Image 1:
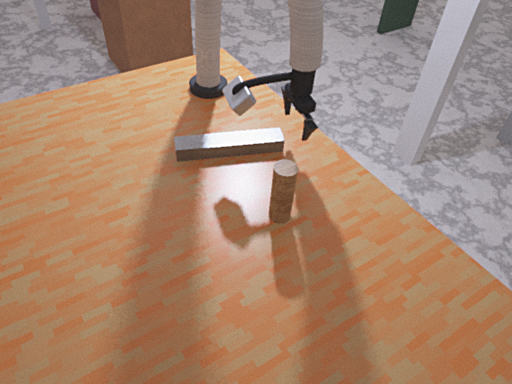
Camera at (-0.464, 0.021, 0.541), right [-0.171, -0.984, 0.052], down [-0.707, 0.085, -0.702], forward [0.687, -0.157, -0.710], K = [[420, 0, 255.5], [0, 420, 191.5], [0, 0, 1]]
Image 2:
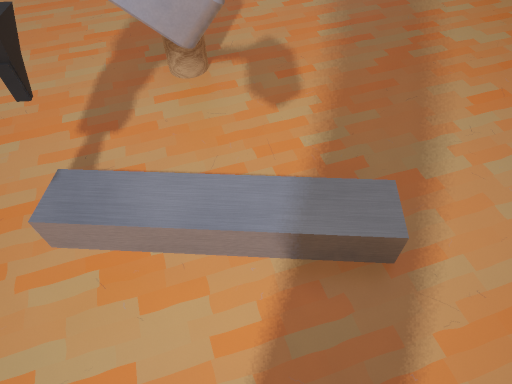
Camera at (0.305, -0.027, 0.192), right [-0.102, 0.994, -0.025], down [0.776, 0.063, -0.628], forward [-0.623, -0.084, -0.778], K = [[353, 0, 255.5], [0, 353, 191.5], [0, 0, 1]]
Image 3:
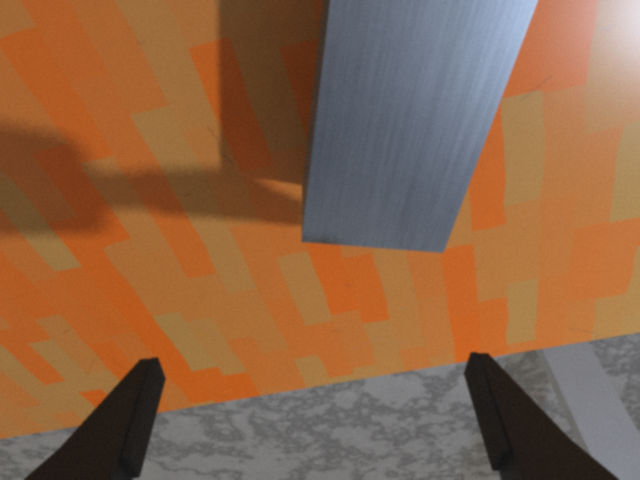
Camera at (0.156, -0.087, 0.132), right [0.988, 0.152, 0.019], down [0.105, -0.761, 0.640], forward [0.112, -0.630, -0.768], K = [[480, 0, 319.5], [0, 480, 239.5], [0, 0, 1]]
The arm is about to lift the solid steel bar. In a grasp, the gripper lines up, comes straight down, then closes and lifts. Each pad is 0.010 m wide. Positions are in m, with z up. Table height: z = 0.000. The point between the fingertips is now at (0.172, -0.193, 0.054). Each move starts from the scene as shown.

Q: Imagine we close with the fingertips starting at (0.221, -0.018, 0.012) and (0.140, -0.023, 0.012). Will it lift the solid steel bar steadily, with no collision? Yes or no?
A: No

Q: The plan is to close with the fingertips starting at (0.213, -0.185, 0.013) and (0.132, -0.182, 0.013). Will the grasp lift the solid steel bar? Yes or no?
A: No

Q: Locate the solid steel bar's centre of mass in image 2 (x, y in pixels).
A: (219, 214)

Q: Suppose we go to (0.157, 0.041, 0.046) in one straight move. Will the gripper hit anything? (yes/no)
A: no
